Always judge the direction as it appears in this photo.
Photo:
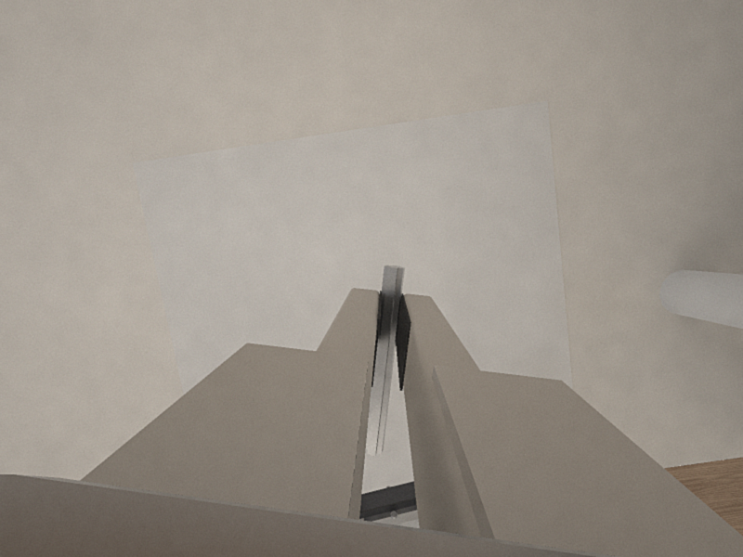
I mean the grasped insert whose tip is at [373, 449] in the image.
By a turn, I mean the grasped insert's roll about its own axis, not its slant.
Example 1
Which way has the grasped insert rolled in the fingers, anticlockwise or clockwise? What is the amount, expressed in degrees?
14 degrees clockwise
